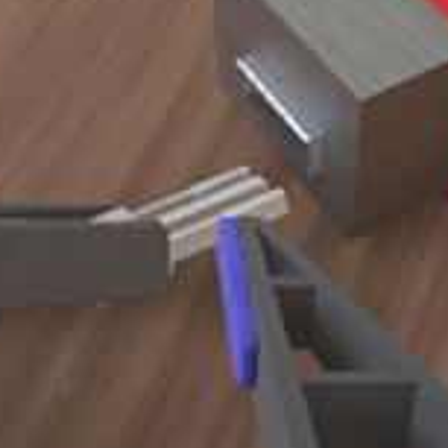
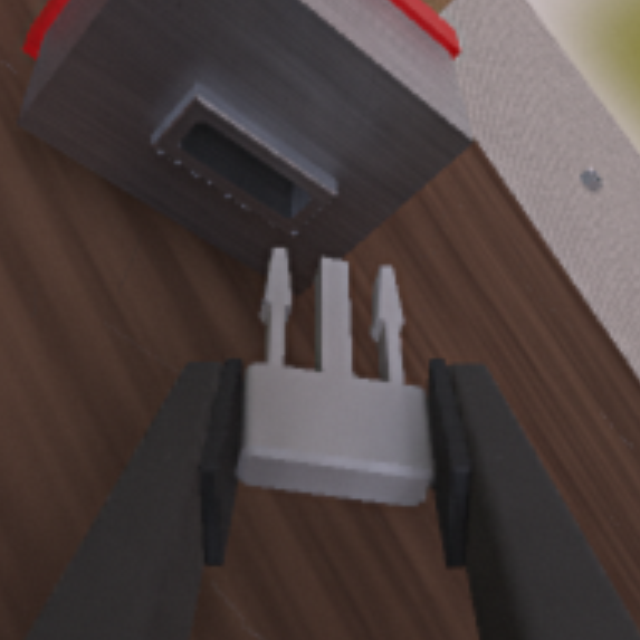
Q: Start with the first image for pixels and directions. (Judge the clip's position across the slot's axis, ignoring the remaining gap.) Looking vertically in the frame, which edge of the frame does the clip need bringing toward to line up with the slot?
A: The top edge

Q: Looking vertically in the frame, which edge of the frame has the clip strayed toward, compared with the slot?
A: The bottom edge

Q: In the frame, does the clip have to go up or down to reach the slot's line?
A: It has to go up in the frame.

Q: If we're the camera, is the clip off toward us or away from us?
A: toward us

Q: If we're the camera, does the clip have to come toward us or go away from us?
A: away from us

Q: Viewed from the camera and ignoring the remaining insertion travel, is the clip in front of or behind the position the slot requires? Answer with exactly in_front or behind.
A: in_front
